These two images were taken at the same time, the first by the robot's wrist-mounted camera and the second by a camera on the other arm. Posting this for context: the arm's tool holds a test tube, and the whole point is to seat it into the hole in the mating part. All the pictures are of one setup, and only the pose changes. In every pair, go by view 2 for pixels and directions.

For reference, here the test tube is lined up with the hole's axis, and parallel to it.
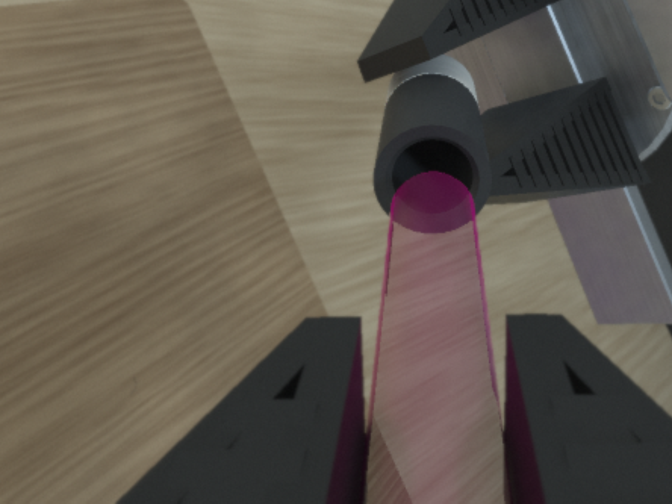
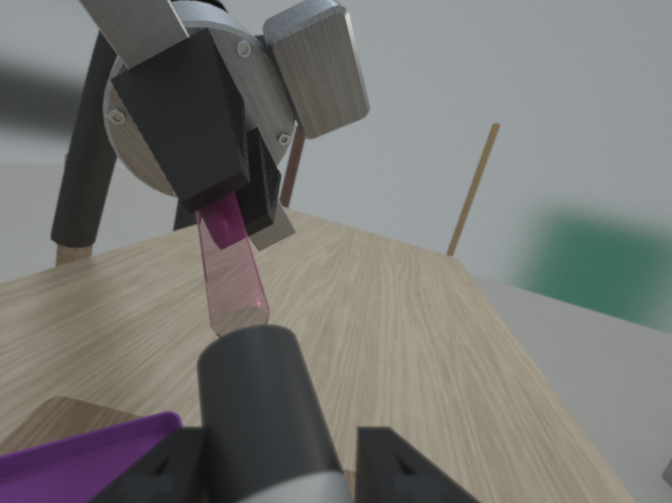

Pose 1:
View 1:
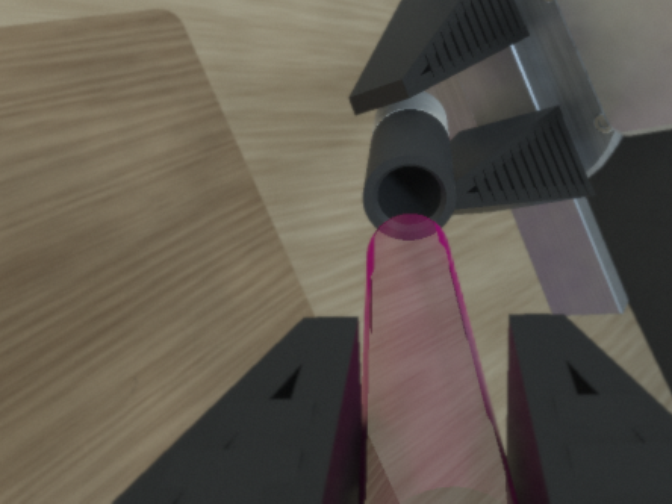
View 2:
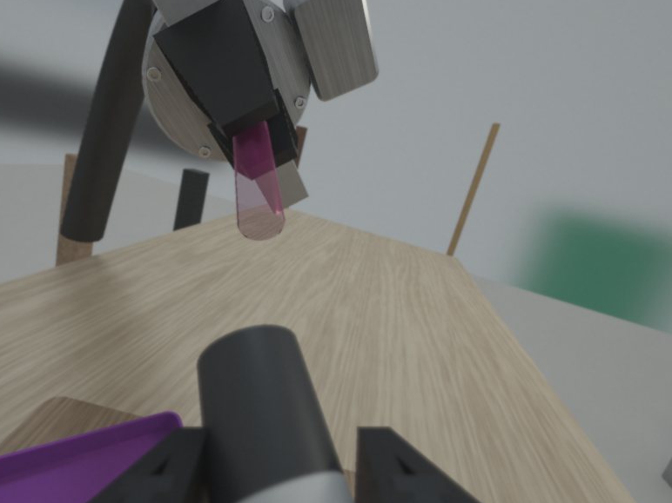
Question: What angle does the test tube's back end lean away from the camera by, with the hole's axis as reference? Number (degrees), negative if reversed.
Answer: -7

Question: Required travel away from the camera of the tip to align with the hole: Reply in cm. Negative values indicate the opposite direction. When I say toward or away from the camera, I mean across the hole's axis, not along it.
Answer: +0.2

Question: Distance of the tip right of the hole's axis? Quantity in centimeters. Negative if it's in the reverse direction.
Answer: +0.8

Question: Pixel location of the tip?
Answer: (261, 227)

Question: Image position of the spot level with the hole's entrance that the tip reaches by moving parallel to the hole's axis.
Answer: (299, 330)

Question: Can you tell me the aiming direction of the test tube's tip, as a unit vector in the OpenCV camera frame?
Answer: [0.13, 0.72, -0.68]

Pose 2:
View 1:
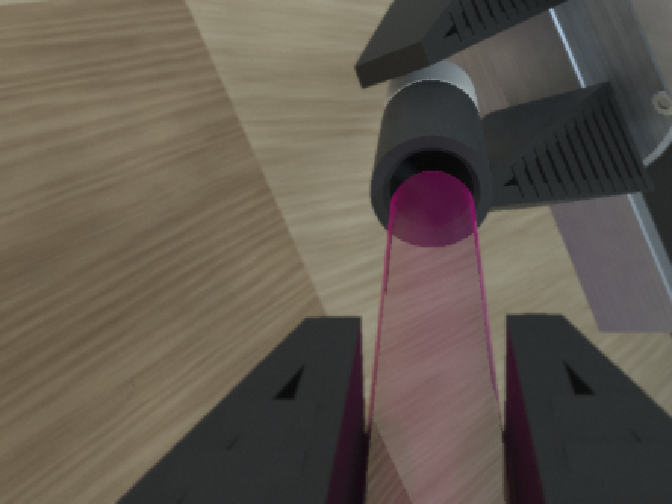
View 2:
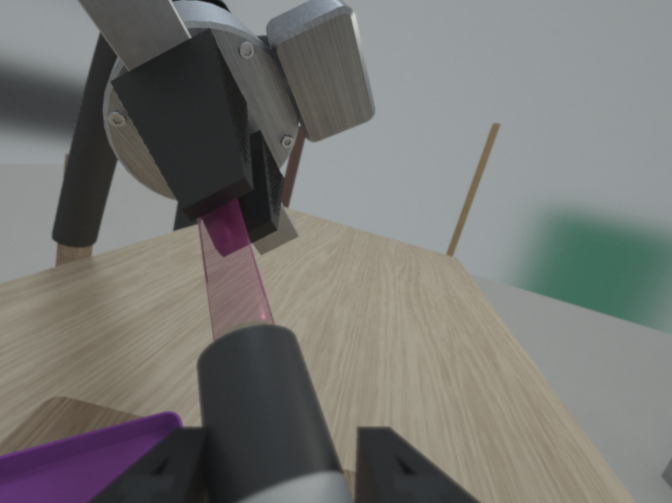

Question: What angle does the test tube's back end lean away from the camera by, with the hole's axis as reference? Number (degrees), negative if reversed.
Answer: 0

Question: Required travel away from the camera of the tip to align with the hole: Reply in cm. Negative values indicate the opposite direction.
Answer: 0.0

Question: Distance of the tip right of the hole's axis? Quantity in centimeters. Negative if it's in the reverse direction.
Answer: 0.0

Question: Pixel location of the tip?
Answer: (246, 338)

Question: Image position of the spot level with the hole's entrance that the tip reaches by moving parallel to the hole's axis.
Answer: (249, 354)

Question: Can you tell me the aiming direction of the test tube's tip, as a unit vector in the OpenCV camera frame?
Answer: [0.28, 0.61, -0.75]

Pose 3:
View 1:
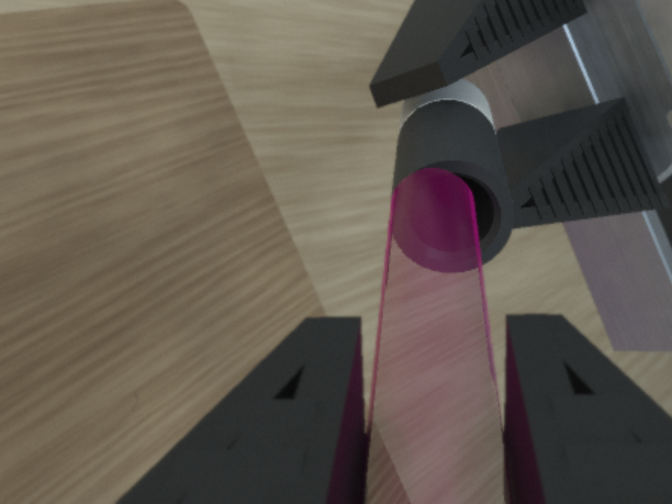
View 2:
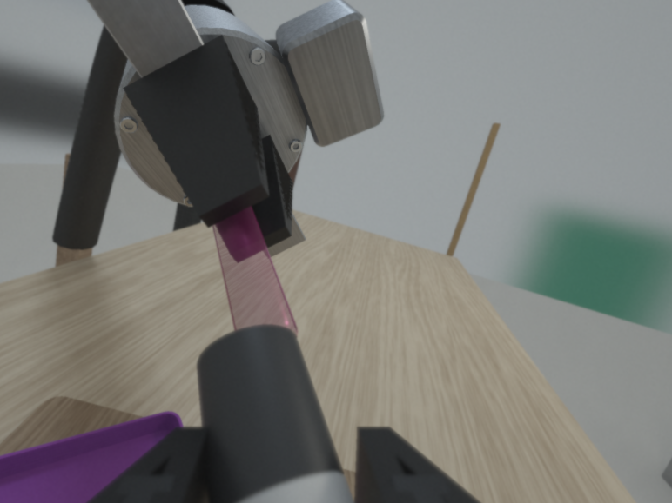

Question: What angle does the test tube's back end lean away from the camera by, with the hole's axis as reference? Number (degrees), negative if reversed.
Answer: 0

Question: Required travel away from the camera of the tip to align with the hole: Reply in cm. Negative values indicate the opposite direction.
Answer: -0.1

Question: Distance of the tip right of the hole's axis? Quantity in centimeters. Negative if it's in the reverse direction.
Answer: +0.4

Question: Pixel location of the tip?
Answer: (270, 345)

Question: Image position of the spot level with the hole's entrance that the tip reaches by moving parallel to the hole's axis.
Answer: (272, 352)

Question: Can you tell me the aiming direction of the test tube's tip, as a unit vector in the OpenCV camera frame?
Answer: [0.29, 0.60, -0.75]

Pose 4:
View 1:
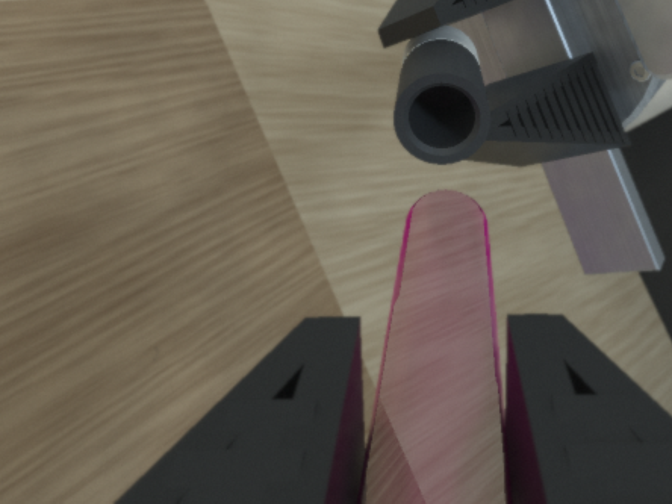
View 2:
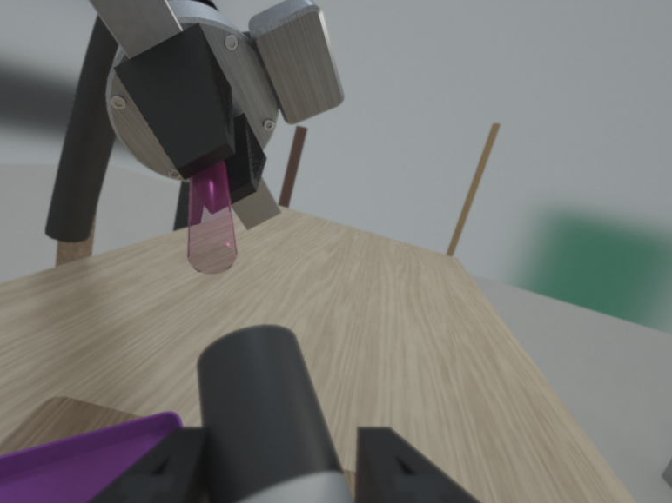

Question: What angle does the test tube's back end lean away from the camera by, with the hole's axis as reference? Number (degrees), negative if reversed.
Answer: +1

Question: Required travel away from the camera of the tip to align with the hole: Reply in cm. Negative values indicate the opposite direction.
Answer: -0.1

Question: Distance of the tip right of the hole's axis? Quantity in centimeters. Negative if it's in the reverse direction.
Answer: -0.3

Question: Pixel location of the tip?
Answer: (212, 259)

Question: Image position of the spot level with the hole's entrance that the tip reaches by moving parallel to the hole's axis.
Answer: (230, 363)

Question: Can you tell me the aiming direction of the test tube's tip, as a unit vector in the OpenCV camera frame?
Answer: [0.20, 0.61, -0.77]

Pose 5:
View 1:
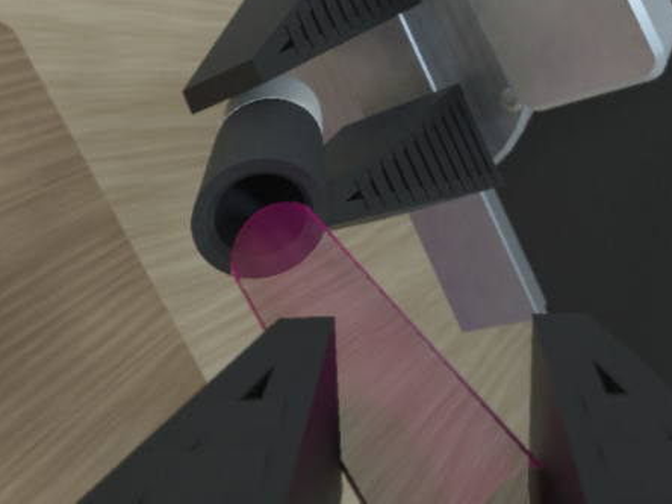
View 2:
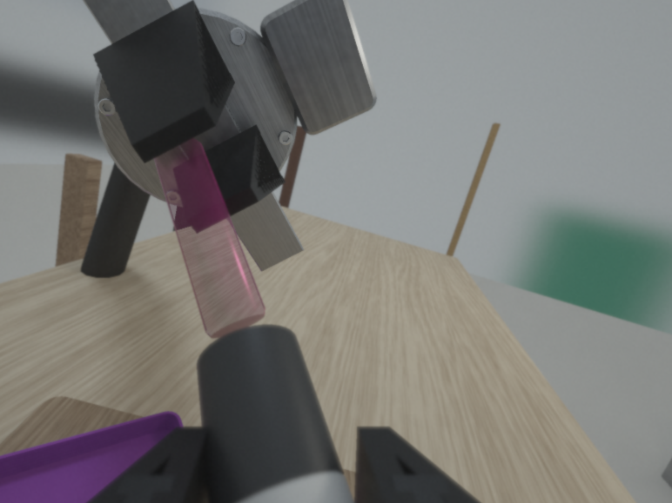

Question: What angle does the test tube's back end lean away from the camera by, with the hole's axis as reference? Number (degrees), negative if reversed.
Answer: -23

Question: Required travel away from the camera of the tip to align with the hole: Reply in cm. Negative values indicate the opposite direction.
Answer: +0.2

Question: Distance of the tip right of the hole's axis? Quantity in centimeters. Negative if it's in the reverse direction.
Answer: -0.1

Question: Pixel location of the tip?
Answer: (238, 326)

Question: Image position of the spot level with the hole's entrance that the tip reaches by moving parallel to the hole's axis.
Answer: (243, 351)

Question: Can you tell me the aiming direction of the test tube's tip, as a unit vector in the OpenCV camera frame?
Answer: [0.39, 0.82, -0.41]
